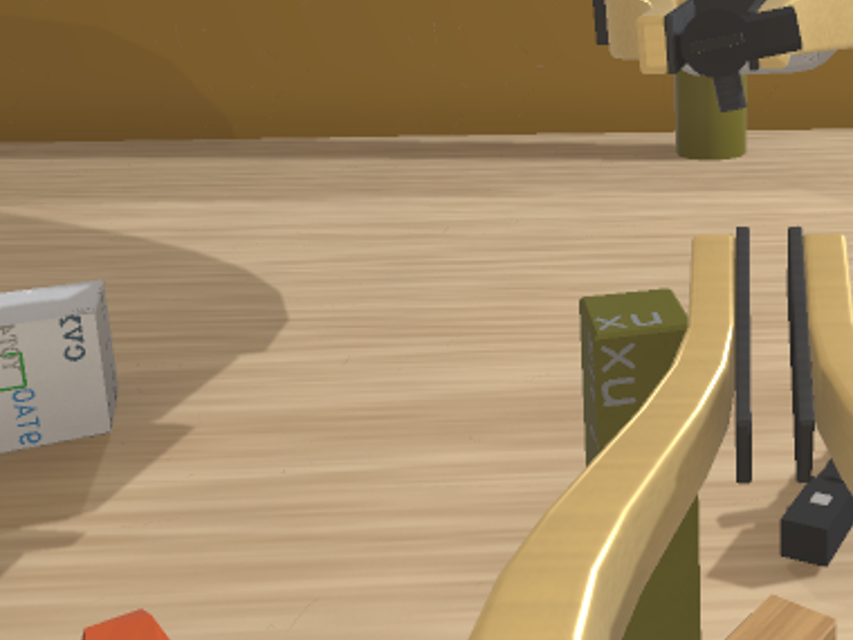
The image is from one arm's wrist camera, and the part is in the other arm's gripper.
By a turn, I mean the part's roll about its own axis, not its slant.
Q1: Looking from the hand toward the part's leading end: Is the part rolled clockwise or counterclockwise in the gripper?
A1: Clockwise
